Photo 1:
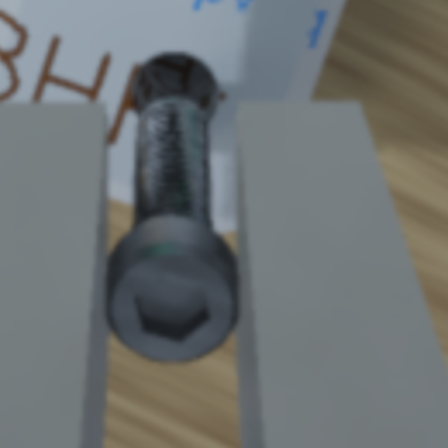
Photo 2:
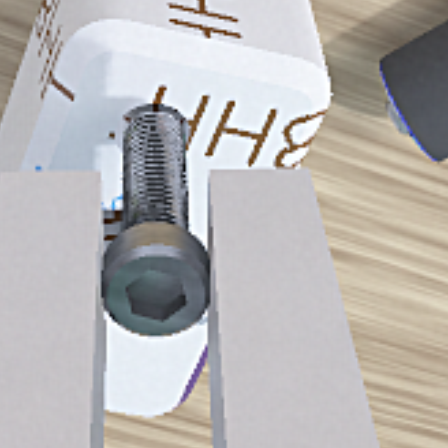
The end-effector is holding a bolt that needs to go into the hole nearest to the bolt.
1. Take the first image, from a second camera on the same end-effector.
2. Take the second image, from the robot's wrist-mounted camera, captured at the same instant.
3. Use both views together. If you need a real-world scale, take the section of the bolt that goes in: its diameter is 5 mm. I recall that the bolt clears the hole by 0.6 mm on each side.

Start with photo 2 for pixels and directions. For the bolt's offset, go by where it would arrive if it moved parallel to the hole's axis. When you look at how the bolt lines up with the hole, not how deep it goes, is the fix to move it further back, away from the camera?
Yes
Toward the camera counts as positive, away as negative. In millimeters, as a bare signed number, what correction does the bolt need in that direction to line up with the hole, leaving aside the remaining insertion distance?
-1.7
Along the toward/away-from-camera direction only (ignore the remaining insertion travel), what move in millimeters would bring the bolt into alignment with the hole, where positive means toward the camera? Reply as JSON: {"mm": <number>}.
{"mm": -1.7}
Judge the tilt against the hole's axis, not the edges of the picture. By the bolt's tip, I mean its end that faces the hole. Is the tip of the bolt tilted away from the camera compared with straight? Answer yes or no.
yes
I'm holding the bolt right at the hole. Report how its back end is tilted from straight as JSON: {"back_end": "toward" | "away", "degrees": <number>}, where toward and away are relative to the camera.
{"back_end": "toward", "degrees": 10}
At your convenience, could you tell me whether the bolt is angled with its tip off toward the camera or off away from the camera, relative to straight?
Away
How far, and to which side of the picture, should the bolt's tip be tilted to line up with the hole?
3° to the left
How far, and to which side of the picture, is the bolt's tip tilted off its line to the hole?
3° to the right
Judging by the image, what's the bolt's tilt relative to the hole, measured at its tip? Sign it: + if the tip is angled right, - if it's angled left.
3°
